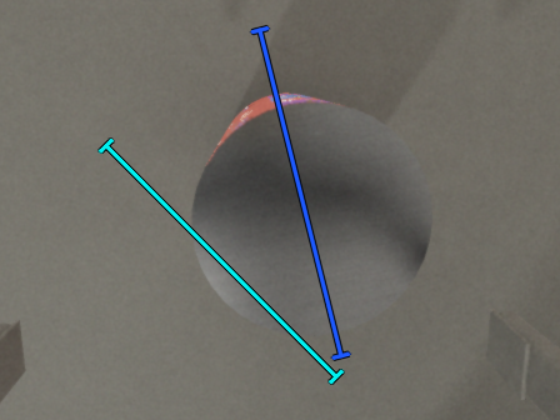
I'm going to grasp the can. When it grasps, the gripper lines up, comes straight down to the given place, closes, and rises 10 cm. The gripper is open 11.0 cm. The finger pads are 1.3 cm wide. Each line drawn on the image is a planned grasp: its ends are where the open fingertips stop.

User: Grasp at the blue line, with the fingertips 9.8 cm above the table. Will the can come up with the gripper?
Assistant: Yes.
